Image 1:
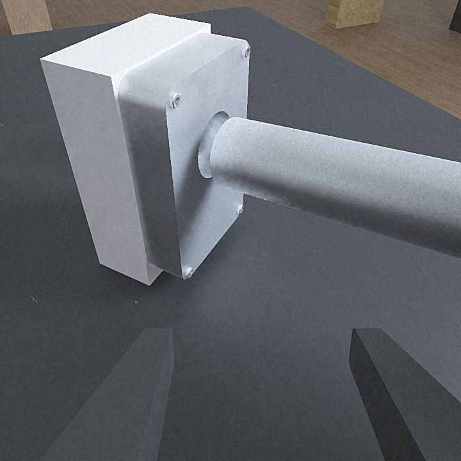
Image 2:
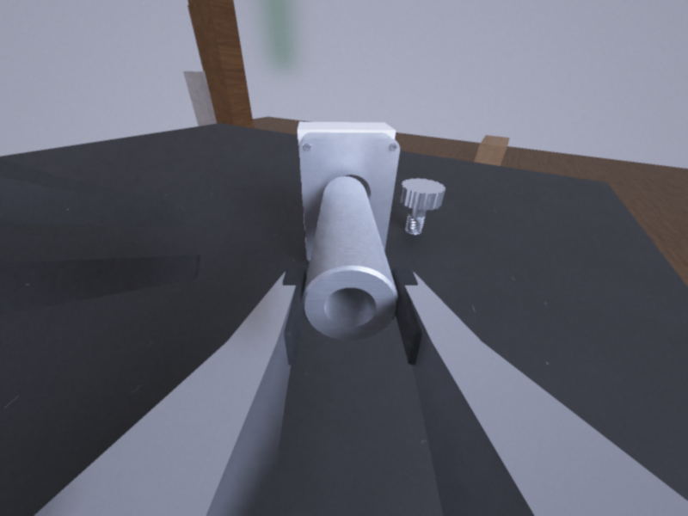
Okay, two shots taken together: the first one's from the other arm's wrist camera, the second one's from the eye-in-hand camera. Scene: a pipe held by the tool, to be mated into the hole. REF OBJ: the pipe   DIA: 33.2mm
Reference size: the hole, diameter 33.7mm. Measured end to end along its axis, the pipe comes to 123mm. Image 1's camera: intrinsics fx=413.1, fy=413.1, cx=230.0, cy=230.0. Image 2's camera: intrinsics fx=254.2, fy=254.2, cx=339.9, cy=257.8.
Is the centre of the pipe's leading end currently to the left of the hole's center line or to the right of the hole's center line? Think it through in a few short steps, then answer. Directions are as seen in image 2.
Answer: Tip at [344, 198], hole at [350, 195]
Gap along the axis ≈ 11.2 mm
Pushed straight in, it lands at [343, 193]
Its miss has a component of 5.9 px to the left
Scale that way ≈ 1.26 px/mm
Offset = 5.9 / 1.26 = 4.7 mm
Answer: Left
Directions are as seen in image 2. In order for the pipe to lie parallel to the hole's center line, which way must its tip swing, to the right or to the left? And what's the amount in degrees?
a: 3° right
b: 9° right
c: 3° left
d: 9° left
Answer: c
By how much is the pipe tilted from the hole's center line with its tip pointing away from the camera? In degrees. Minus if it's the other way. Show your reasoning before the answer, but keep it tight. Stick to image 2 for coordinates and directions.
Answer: Tip at [344, 198]
50 mm back along its center line: [346, 224]
If it were straight, that would be at [353, 232]
The difference has a component of 9.1 px nearer to the camera
At about 1.45 px/mm, that's 9.1 / 1.45 = 6.3 mm
Its rear end leans asin(6.3 / 50) = 7° that way, so its tip points further from the camera
Answer: 7
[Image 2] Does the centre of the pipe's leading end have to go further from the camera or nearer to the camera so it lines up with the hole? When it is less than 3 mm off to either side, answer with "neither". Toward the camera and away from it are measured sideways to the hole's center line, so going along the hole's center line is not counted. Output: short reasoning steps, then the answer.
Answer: Image 2: tip at [344, 198], hole at [350, 195]
Image 1: tip at [230, 152], hole at [215, 145]
Let g be the gap along the axis, d the offset away from image 2's camera, and s the offset to the right in image 2
s ≈ -4.7 mm
In image 2 it looks 0.9 mm out along the axis: 0.4 g + 0.92 d + 0.03 s = 0.9
In image 1 it looks 7.6 mm out along the axis: 0.91 g + 0.33 d + 0.26 s = 7.6
Solving: g = 11.0 mm, d = -3.7 mm
Answer: Further
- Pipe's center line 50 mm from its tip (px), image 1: [329, 177]
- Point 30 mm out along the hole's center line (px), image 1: [271, 161]
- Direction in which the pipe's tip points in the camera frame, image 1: [-0.83, -0.30, 0.46]
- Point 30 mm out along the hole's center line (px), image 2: [355, 212]
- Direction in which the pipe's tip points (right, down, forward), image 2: [0.00, -0.51, 0.86]
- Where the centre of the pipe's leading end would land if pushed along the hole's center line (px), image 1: [209, 146]
